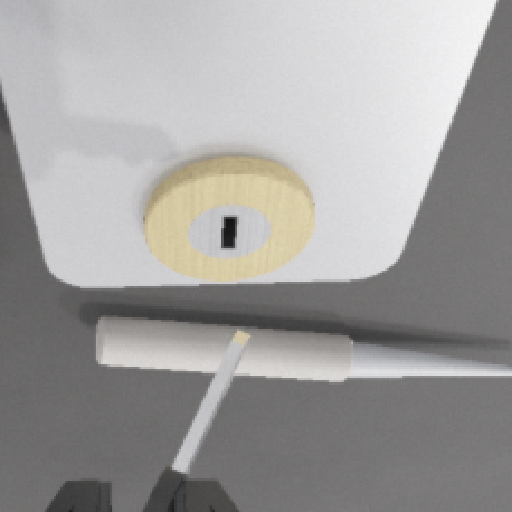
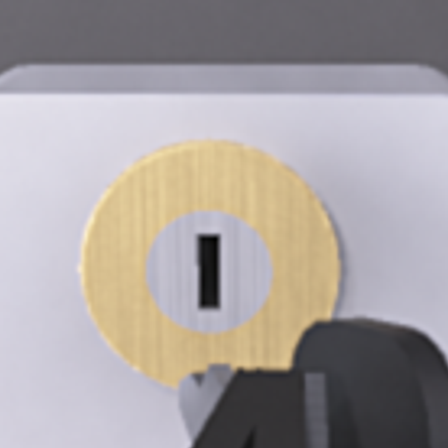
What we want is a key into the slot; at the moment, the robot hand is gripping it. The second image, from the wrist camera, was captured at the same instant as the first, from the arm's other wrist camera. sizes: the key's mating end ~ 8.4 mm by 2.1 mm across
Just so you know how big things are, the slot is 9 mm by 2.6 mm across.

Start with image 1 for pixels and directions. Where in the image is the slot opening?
[229, 232]
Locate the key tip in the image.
[243, 335]
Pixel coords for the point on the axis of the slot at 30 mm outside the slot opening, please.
[236, 388]
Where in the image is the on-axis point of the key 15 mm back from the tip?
[204, 419]
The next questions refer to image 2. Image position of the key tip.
[188, 394]
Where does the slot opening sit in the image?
[208, 272]
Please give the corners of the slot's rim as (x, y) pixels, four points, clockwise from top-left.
[196, 233], [220, 233], [221, 310], [198, 310]
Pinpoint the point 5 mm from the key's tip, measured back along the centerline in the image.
[208, 402]
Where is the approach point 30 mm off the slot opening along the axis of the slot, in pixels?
[194, 357]
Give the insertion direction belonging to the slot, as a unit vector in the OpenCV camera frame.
[-0.08, -0.12, 0.99]
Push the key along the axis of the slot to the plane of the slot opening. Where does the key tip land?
[200, 322]
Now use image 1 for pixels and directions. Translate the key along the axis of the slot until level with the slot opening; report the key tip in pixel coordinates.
[237, 209]
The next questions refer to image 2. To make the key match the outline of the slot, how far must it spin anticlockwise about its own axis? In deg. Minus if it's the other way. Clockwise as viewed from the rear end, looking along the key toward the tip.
+2.7
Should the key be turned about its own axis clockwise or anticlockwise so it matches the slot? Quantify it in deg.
anticlockwise, 2.7°
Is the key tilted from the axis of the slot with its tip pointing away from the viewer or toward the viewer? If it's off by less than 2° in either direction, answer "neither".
away
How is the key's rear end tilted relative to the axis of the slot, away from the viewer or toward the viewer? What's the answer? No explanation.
toward
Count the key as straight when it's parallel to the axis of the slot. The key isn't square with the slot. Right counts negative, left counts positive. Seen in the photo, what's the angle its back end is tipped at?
-23.6°
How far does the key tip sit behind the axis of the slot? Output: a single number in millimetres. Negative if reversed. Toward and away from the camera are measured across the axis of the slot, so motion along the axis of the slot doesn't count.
+6.1
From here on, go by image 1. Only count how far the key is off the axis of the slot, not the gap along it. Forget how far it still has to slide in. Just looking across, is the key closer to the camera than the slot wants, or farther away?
closer
